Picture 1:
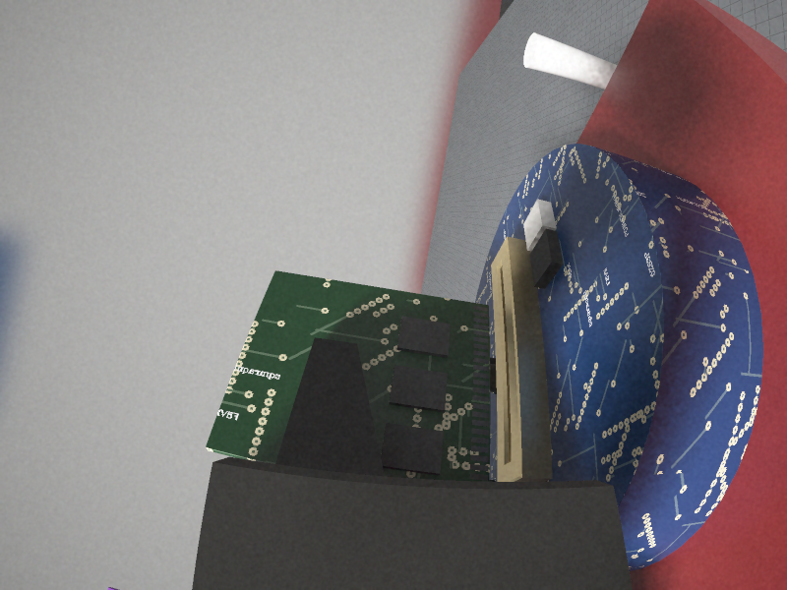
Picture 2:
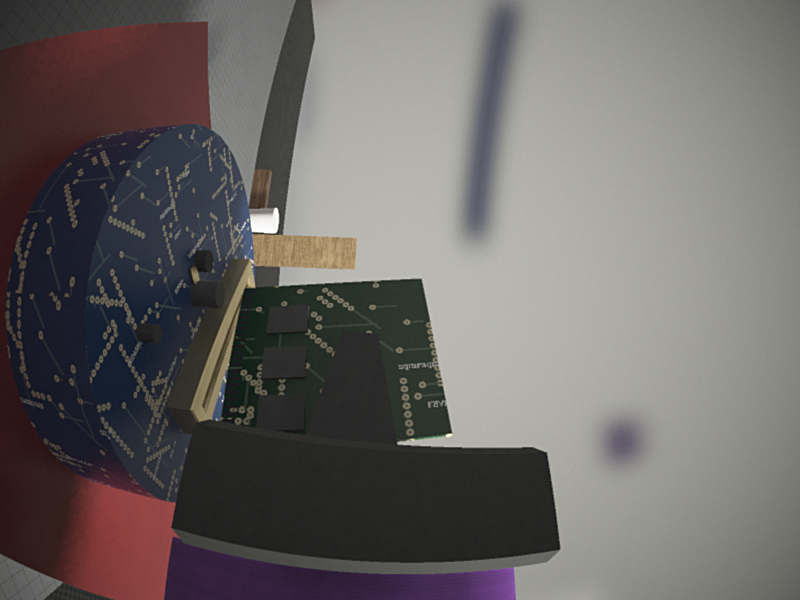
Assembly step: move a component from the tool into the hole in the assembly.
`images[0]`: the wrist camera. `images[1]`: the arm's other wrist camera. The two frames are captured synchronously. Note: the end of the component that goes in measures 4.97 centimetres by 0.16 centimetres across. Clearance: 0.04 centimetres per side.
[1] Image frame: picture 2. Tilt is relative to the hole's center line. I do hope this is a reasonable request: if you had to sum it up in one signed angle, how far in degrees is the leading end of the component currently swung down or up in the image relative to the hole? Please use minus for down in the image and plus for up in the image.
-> -5°
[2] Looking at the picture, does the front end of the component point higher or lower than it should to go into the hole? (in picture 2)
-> lower
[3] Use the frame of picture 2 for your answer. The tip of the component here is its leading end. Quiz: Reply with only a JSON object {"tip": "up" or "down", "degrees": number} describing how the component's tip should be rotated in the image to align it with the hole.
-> {"tip": "up", "degrees": 5}
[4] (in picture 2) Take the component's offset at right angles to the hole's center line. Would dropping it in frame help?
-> No
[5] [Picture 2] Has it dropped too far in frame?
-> Yes
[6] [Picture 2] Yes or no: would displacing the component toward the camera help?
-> No
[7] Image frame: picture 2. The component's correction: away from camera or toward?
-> Away from the camera.
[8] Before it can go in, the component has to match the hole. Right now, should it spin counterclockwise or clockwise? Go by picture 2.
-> clockwise
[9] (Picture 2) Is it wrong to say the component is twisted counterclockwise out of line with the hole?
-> No
